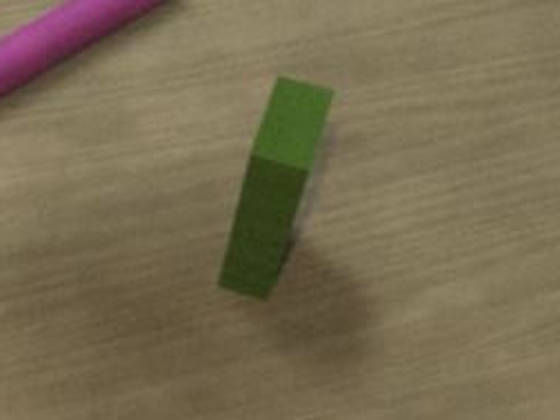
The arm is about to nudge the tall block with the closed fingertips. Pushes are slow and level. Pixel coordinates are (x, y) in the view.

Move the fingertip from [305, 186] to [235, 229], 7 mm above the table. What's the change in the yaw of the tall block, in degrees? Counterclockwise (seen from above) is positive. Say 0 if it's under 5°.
29
